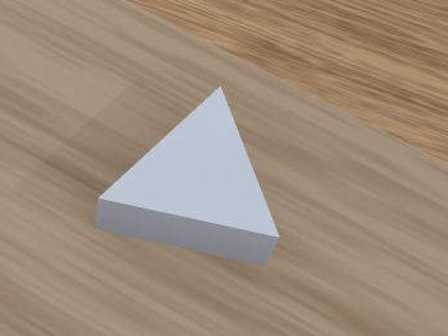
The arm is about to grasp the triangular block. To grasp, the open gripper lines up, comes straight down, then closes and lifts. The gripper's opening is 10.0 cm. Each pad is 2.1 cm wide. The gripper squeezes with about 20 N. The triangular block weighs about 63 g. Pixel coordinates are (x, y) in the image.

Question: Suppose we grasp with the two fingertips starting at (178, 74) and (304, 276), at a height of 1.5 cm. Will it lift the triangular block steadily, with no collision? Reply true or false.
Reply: true
